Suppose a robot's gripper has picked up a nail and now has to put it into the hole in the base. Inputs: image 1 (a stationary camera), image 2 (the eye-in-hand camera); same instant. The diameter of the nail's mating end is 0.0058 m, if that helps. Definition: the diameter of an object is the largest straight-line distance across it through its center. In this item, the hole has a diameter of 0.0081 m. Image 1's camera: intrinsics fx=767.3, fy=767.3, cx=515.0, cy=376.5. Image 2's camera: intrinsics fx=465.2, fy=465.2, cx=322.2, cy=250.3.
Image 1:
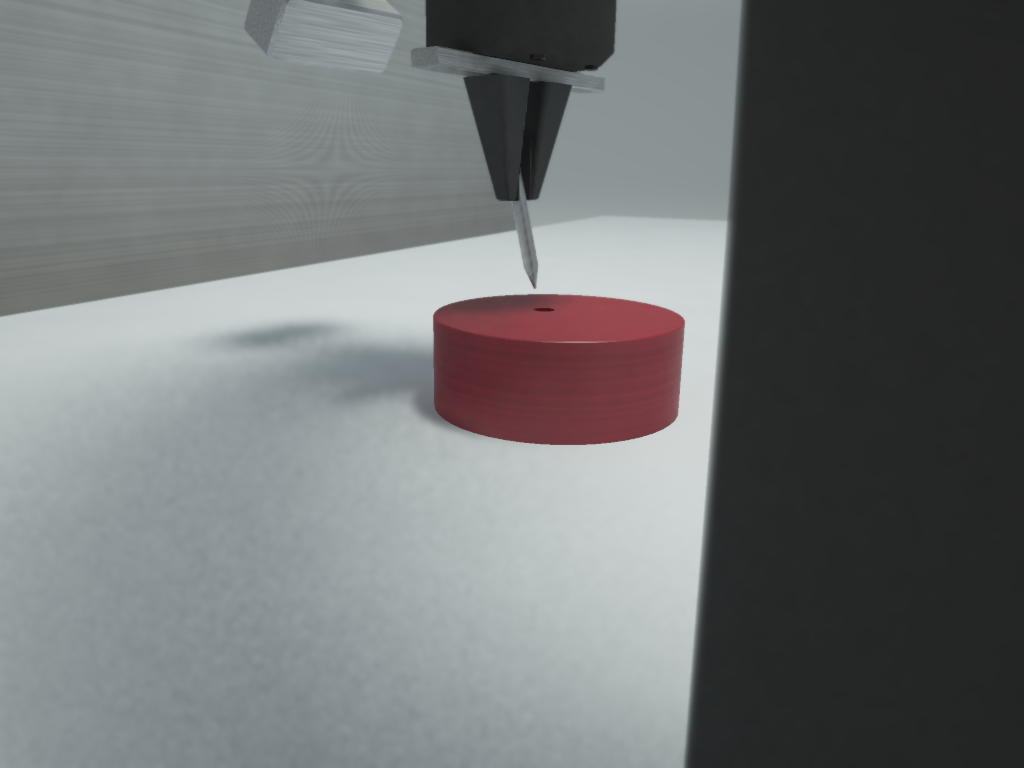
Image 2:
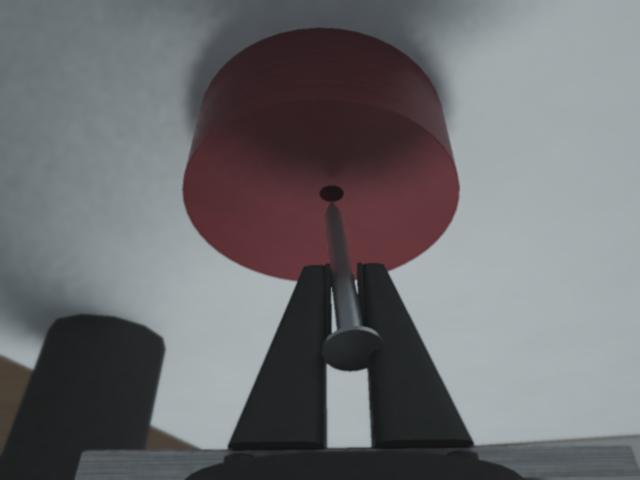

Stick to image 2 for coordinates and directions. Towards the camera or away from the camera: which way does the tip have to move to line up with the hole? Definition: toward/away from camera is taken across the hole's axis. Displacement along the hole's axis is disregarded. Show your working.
Image 2: tip at [331, 202], hole at [331, 193]
Image 1: tip at [535, 288], hole at [544, 309]
Let g be the gap along the axis, d the offset away from image 2's camera, and s the offset to the right in image 2
s ≈ -0.1 mm
In image 2 it looks 2.6 mm out along the axis: 0.74 g + 0.68 d = 2.6
In image 1 it looks 8.0 mm out along the axis: 0.98 g - 0.11 d + 0.14 s = 8.0
Solving: g = 7.7 mm, d = -4.5 mm
Final answer: Away
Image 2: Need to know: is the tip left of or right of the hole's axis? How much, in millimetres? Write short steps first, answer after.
Tip at [331, 202], hole at [331, 193]
Gap along the axis ≈ 7.6 mm
Pushed straight in, it lands at [331, 184]
Its miss has a component of 0.4 px left
Scale that way ≈ 3.09 px/mm
Offset = 0.4 / 3.09 = 0.1 mm
Final answer: 0.1 mm left
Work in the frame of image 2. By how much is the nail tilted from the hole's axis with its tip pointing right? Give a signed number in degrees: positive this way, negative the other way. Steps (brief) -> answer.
Tip at [331, 202]
50 mm back along its center line: [348, 315]
If it were straight, that would be at [333, 354]
The difference has a component of 14.4 px right
At about 4.25 px/mm, that's 14.4 / 4.25 = 3.4 mm
Its back end leans asin(3.4 / 50) = 4° that way, so its tip points left
Final answer: -4
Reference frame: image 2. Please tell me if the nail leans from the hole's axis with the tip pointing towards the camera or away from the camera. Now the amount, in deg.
18° away
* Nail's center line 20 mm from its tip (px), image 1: [525, 237]
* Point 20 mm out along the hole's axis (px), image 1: [545, 257]
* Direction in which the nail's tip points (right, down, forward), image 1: [0.18, 0.98, 0.02]
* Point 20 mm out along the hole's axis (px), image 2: [332, 242]
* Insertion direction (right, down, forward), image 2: [0.00, -0.81, 0.58]
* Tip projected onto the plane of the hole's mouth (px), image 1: [534, 308]
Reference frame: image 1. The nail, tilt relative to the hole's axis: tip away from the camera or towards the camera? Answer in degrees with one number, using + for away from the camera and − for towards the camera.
-14
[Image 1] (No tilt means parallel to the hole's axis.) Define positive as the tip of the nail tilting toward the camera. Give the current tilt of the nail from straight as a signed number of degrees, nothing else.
14
